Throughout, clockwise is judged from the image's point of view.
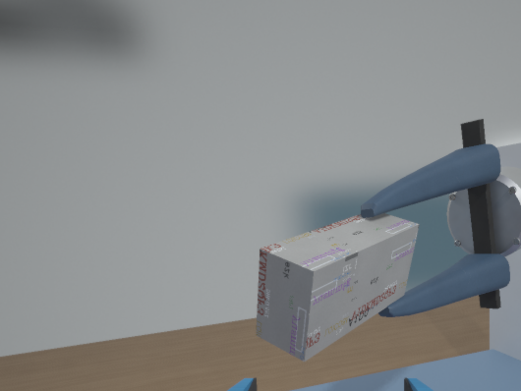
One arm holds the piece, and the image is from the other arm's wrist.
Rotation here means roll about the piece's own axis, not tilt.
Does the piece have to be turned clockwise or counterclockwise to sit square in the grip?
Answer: counterclockwise

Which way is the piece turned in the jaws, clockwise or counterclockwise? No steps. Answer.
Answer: clockwise
